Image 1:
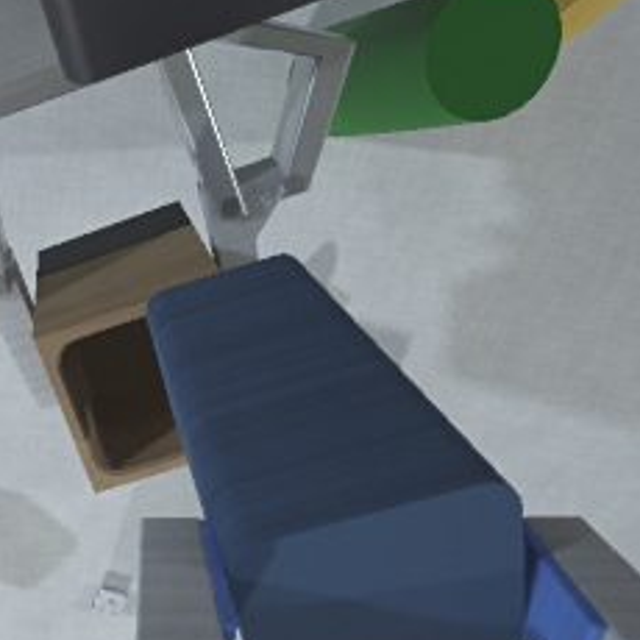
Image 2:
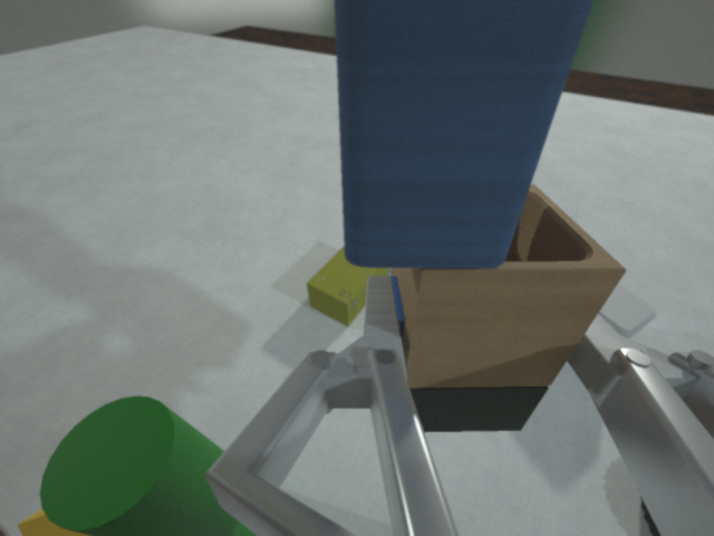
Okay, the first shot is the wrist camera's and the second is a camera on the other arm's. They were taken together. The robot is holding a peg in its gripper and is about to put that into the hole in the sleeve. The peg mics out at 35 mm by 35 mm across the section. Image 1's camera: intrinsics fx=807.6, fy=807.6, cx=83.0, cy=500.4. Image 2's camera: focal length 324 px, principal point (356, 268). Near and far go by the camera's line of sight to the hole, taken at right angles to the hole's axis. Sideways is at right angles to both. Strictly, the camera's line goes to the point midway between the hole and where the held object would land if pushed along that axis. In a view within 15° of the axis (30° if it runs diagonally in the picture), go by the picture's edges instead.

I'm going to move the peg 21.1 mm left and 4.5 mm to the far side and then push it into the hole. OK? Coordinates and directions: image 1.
No. Twist the peg 2° counterclockwise, as seen from its rear end. Then make that move, and guide it straight in.

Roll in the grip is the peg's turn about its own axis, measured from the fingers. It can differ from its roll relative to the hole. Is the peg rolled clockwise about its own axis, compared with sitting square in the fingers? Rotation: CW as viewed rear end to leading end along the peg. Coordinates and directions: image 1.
No

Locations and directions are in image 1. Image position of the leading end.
(234, 345)

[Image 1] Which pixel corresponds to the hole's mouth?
(153, 392)

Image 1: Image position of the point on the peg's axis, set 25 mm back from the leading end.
(259, 391)

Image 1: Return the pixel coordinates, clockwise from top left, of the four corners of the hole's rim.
(53, 348), (209, 295), (246, 433), (104, 478)

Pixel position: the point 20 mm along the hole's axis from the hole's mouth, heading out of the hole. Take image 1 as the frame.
(162, 431)

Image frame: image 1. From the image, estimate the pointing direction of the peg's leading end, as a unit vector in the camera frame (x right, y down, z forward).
[-0.04, -0.53, 0.85]

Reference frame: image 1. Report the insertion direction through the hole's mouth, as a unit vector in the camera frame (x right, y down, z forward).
[-0.03, -0.53, 0.84]

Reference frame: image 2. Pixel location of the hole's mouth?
(490, 218)

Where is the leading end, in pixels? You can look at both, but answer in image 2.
(416, 224)

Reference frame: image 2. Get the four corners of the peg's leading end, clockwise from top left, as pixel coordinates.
(349, 194), (469, 194), (512, 268), (343, 267)

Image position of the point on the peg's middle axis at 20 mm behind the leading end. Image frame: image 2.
(426, 143)

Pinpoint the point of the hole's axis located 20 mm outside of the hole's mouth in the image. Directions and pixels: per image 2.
(512, 141)

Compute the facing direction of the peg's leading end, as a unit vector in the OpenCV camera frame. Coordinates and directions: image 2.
[0.01, 0.79, 0.62]

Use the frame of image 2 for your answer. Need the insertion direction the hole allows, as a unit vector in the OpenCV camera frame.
[0.00, 0.79, 0.62]

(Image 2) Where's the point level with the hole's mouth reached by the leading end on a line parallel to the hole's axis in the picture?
(416, 229)

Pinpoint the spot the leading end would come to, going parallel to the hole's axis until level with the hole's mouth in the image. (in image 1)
(233, 343)
